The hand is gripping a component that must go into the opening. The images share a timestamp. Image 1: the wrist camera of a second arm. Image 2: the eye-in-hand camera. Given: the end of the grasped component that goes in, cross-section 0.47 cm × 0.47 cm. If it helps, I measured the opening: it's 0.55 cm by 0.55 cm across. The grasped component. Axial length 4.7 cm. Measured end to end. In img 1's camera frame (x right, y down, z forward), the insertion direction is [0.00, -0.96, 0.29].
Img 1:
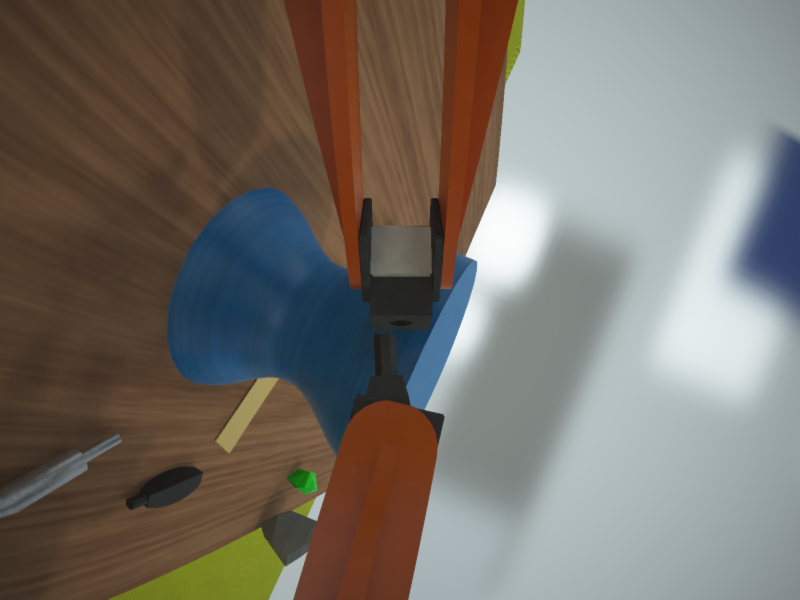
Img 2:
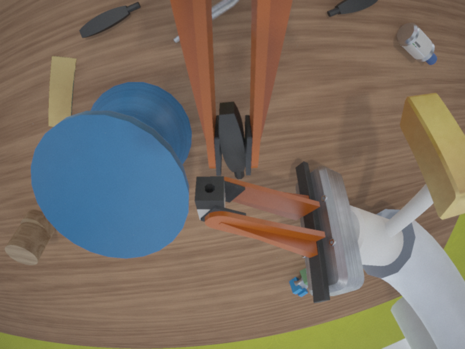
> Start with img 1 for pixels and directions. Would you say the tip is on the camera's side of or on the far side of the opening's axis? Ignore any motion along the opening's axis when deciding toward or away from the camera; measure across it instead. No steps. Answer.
camera's side
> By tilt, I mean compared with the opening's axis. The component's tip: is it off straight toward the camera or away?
Toward, by 6°.
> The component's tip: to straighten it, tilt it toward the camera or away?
Away, by 6°.
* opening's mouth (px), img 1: (401,323)
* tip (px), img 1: (385,334)
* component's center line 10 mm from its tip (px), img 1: (387,381)
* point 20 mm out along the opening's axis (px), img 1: (401,403)
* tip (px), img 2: (239,175)
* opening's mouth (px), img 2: (209,188)
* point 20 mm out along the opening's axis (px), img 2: (206,165)
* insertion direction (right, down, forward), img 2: [0.01, 0.57, 0.82]
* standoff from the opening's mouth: 6.5 mm
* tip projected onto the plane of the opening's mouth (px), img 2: (239,182)
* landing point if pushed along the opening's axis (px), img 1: (385,305)
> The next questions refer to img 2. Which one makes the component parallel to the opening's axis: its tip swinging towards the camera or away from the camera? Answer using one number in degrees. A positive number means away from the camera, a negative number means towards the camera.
-2
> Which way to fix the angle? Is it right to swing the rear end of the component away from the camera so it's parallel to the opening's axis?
yes
